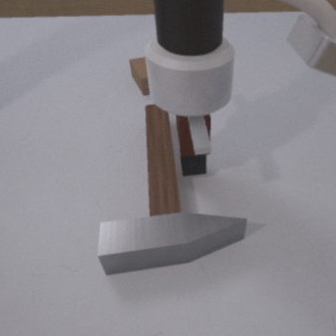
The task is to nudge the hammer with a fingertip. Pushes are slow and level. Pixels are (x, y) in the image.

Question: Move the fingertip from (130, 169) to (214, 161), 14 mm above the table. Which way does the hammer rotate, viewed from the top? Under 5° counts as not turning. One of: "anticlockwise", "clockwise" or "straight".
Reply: clockwise
